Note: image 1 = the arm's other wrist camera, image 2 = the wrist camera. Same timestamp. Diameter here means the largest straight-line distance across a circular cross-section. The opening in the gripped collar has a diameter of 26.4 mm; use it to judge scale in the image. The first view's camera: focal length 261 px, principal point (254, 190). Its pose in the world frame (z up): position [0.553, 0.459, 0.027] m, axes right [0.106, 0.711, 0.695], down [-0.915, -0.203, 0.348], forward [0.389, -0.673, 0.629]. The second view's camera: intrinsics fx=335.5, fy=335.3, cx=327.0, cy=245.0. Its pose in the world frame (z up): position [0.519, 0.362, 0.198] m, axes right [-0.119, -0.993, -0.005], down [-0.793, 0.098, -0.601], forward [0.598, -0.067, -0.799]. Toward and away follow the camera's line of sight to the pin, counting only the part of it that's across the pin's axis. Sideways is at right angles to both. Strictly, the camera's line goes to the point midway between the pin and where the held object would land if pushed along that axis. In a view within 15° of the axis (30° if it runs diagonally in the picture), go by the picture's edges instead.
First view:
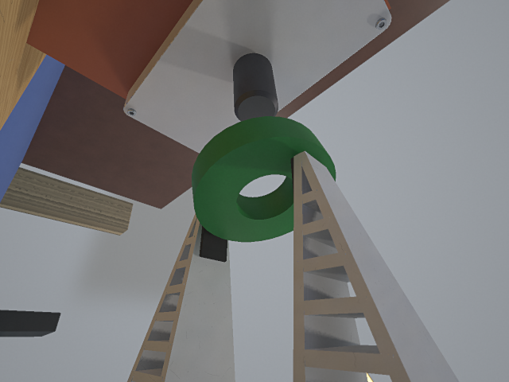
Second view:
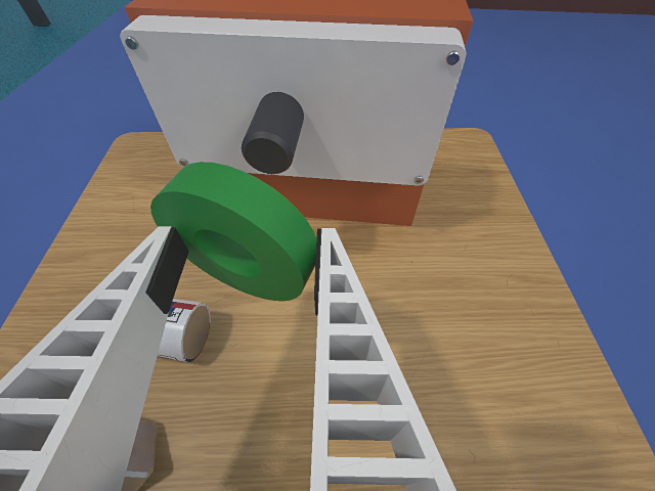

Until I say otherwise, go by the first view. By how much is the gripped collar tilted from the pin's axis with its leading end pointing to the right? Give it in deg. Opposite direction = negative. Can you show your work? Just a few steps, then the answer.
Leading end at (259, 176)
10 mm back along its center line: (264, 191)
If it were straight, that would be at (260, 195)
The difference has a component of 4.3 px to the right
At about 2.33 px/mm, that's 4.3 / 2.33 = 1.8 mm
Its tail end leans asin(1.8 / 10) = 10° that way, so its leading end points to the left
Answer: -10

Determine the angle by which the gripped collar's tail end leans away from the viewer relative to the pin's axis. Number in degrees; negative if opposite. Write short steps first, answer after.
Leading end at (259, 176)
10 mm back along its center line: (264, 191)
If it were straight, that would be at (260, 195)
The difference has a component of 2.4 px toward the viewer
At about 1.22 px/mm, that's 2.4 / 1.22 = 2.0 mm
Its tail end leans asin(2.0 / 10) = 12° that way, so its leading end points away from the viewer
Answer: -12

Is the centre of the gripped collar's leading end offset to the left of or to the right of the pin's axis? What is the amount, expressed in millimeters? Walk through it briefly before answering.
Leading end at (259, 176), pin at (256, 111)
Gap along the axis ≈ 41.0 mm
Pushed straight on, it lands at (253, 114)
Its miss has a component of 3.1 px to the left
Scale that way ≈ 1.88 px/mm
Offset = 3.1 / 1.88 = 1.6 mm
Answer: Left, 1.6 mm

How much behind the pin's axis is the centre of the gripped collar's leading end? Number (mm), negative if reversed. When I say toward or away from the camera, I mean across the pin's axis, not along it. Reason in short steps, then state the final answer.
The first view: leading end at (259, 176), pin at (256, 111)
The second view: leading end at (247, 225), pin at (266, 156)
Let g be the gap along the axis, d the offset away from the first view's camera, and s the offset to the right in the first view
s ≈ -1.7 mm
In the first view it looks 28.0 mm out along the axis: 0.65 g + 0.76 d + 0.01 s = 28.0
In the second view it looks 26.4 mm out along the axis: 0.66 g - 0.72 d - 0.21 s = 26.4
Solving: g = 41.2 mm, d = 1.6 mm
Answer: 1.6
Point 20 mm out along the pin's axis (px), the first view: (259, 139)
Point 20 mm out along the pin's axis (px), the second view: (255, 187)
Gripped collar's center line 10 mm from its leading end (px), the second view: (233, 245)
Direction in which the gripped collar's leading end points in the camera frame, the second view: [0.38, -0.76, 0.53]
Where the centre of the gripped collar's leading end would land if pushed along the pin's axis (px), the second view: (271, 156)
